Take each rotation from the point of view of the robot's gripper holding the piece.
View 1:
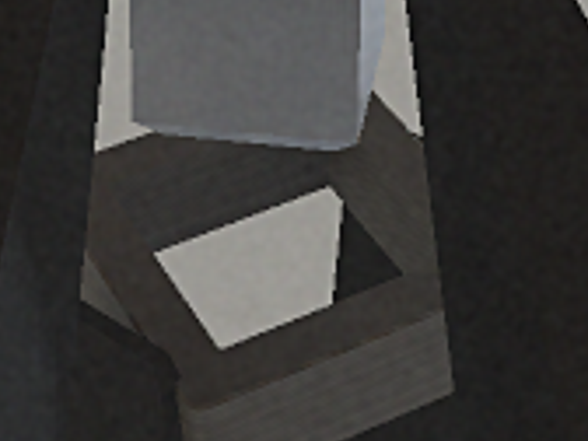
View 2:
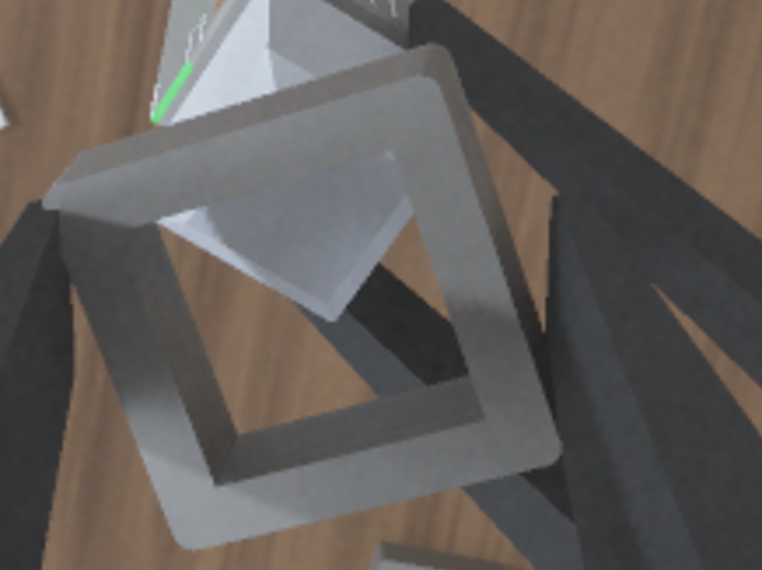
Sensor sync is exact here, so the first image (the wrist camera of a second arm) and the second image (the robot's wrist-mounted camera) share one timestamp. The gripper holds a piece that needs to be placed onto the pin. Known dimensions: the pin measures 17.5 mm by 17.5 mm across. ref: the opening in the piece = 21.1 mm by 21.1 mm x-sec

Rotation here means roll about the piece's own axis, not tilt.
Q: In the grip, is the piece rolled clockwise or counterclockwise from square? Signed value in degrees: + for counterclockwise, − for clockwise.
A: 18.8
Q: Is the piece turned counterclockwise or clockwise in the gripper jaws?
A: Counterclockwise
